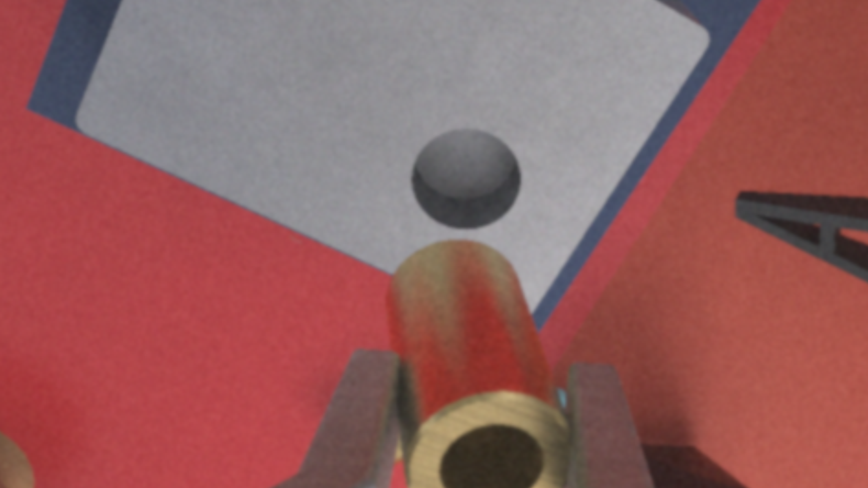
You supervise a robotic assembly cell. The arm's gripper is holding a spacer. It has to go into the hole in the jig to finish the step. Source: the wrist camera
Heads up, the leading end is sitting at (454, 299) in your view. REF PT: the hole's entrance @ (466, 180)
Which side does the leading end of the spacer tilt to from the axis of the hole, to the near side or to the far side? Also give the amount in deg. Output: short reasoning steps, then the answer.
If it were straight, the spacer would be seen about 30° from end-on
It's seen about 31° from end-on
Its back end leans 31 - 30 = 1° to the far side, so its leading end points to the near side
Answer: near side, 1 degree
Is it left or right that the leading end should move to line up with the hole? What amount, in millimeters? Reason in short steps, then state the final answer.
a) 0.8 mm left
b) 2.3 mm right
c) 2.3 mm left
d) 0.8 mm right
Leading end at (454, 299), hole at (466, 180)
Gap along the axis ≈ 55.2 mm
Pushed straight in, it lands at (451, 136)
Its miss has a component of 13.3 px left
Scale that way ≈ 5.84 px/mm
Offset = 13.3 / 5.84 = 2.3 mm
Answer: b
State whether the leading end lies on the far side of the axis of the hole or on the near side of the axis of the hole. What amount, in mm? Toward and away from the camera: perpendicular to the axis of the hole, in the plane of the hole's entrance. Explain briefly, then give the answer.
Leading end at (454, 299), hole at (466, 180)
Gap along the axis ≈ 55.2 mm
Pushed straight in, it lands at (451, 136)
Its miss has a component of 44.1 px to the near side
Scale that way ≈ 5.43 px/mm
Offset = 44.1 / 5.43 = 8.1 mm
Answer: near side, 8.1 mm
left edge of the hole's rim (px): (411, 181)
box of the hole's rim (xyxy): [411, 129, 520, 229]
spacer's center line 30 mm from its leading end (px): (490, 458)
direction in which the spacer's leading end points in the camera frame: [-0.16, -0.47, 0.87]
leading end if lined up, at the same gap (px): (474, 355)
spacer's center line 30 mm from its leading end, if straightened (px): (456, 456)
